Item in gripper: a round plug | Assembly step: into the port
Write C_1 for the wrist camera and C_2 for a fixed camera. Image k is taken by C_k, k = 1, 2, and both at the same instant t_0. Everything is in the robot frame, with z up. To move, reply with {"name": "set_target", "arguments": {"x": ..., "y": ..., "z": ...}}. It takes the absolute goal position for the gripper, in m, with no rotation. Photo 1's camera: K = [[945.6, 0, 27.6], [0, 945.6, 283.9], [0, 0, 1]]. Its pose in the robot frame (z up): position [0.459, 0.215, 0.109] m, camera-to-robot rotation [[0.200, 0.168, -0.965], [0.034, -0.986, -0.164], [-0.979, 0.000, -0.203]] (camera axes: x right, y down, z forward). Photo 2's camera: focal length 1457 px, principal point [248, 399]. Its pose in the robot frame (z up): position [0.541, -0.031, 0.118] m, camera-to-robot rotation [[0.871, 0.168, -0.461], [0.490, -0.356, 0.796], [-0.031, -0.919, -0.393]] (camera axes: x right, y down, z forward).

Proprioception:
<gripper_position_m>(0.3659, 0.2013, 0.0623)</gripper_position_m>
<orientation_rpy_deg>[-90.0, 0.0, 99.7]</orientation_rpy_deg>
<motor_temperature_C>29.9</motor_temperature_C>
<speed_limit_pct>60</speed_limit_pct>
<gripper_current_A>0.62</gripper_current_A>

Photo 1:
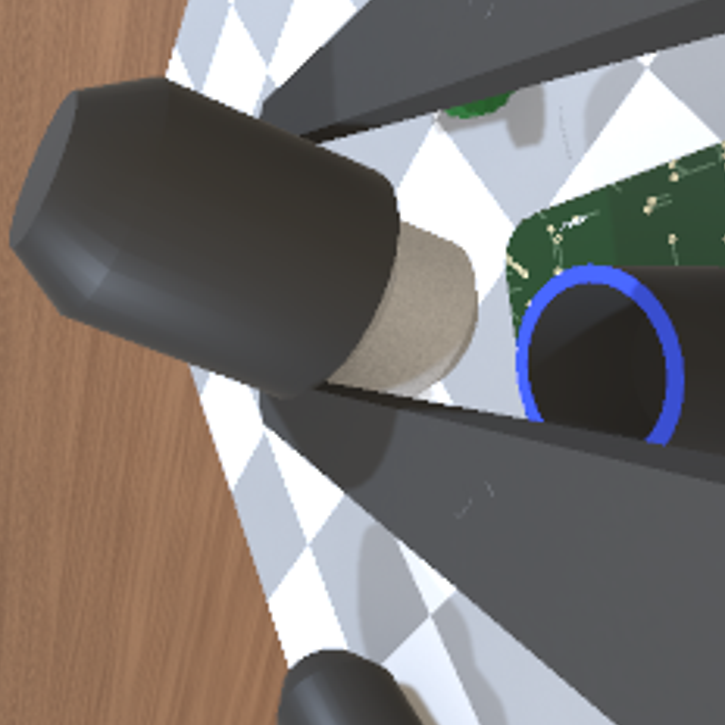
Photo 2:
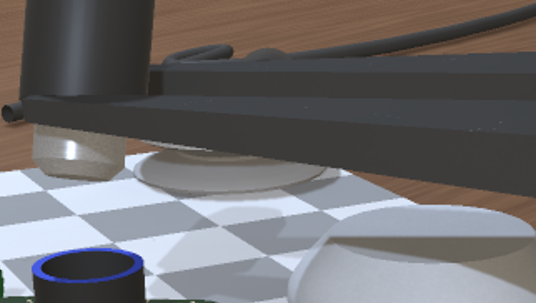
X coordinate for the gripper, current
0.3659

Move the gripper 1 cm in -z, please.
{"name": "set_target", "arguments": {"x": 0.3659, "y": 0.2013, "z": 0.0523}}
